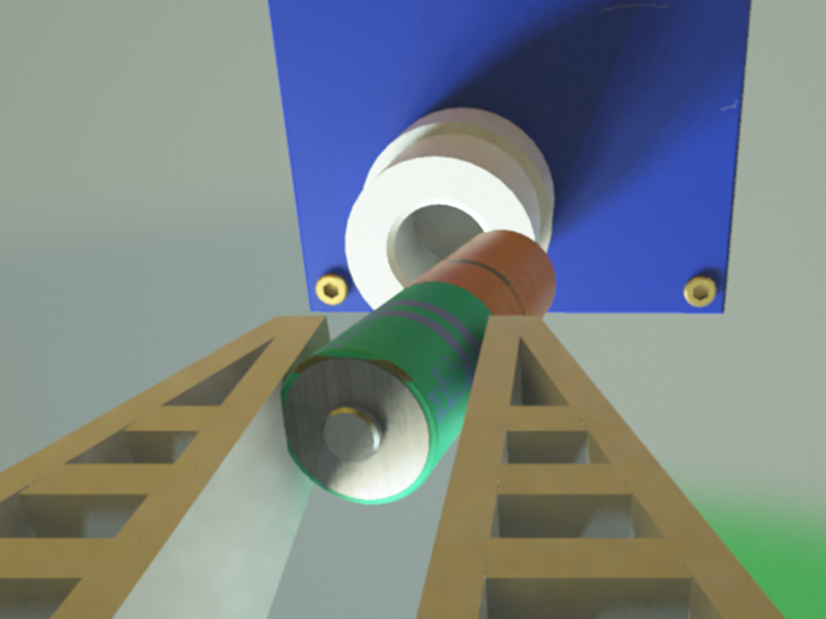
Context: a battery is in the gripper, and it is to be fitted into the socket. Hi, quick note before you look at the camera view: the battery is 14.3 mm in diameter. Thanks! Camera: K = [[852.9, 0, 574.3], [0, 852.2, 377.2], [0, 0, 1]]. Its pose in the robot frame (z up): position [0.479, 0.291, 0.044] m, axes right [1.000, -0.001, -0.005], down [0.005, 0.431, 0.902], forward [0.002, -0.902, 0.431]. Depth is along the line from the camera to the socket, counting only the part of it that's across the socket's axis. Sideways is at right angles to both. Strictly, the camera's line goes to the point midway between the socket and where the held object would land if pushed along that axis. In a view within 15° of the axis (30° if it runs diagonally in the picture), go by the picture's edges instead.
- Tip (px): (505, 280)
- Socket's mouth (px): (441, 253)
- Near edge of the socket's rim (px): (455, 208)
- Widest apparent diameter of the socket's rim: 98 px
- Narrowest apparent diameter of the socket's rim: 91 px
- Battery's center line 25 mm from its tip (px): (448, 337)
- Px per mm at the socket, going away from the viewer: 6.1
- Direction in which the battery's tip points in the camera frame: [0.18, -0.36, 0.92]
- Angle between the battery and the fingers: 14°

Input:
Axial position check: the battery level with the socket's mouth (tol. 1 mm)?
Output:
No
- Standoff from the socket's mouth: 17 mm
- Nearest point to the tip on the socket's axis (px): (423, 289)
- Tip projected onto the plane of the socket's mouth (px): (513, 244)

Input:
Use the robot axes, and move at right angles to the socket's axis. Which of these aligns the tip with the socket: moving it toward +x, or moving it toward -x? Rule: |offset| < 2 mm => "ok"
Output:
-x

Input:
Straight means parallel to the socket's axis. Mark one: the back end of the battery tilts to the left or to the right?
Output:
left

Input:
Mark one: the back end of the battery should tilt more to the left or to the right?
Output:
right

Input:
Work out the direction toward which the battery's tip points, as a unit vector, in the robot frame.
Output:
[0.18, -0.98, 0.07]

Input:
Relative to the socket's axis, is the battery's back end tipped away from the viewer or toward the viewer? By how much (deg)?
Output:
0°

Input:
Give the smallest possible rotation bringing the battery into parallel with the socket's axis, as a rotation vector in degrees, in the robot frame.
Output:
[4, 0, -10]

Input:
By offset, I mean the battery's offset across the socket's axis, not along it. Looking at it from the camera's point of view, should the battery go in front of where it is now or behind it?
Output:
behind

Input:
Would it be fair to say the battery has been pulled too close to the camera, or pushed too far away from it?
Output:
pulled
